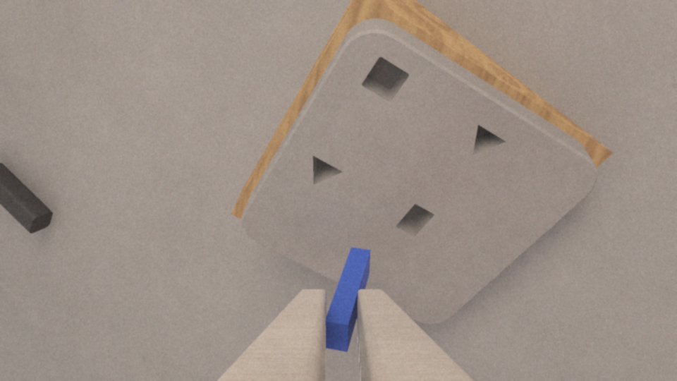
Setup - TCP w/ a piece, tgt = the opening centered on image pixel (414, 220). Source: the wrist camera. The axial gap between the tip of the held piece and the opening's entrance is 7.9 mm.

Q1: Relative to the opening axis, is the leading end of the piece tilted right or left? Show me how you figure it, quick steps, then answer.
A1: Leading end at (360, 260)
30 mm back along its center line: (336, 336)
If it were straight, that would be at (353, 347)
The difference has a component of 16.7 px left
At about 4.26 px/mm, that's 16.7 / 4.26 = 3.9 mm
Its rear end leans asin(3.9 / 30) = 7° that way, so its leading end points right
So: Right
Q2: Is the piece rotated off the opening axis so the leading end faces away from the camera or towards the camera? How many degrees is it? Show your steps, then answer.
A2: Leading end at (360, 260)
30 mm back along its center line: (336, 336)
If it were straight, that would be at (353, 347)
The difference has a component of 8.3 px towards the camera
At about 2.82 px/mm, that's 8.3 / 2.82 = 2.9 mm
Its rear end leans asin(2.9 / 30) = 6° that way, so its leading end points away from the camera
So: 6° away
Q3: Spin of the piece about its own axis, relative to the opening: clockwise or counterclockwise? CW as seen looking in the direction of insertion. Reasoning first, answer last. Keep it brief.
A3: Across its leading end, its midline runs from (350, 259) to (369, 262)
Matched to the opening, that would run from (352, 255) to (368, 265)
So it's rolled about 31° counterclockwise
So: Counterclockwise
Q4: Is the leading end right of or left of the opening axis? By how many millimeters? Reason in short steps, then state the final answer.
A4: Leading end at (360, 260), opening at (414, 220)
Gap along the axis ≈ 7.9 mm
Pushed straight in, it lands at (361, 242)
Its miss has a component of 52.6 px left
Scale that way ≈ 3.44 px/mm
Offset = 52.6 / 3.44 = 15.3 mm
So: 15.3 mm left
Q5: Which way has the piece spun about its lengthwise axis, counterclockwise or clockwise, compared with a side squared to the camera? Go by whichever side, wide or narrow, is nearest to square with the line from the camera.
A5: Counterclockwise
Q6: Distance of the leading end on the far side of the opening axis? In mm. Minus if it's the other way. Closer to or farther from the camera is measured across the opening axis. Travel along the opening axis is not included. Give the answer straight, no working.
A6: 8.8
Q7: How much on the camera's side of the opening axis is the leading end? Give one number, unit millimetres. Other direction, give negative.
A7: -8.8
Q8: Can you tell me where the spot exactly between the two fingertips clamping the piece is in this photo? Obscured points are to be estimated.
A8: (341, 310)
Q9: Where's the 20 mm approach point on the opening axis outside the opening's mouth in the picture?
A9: (417, 268)
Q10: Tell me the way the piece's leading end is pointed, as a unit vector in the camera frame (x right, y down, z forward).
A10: [0.23, -0.47, 0.85]
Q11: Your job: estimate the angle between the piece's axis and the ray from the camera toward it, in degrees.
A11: 38
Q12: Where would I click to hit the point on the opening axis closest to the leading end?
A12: (415, 238)
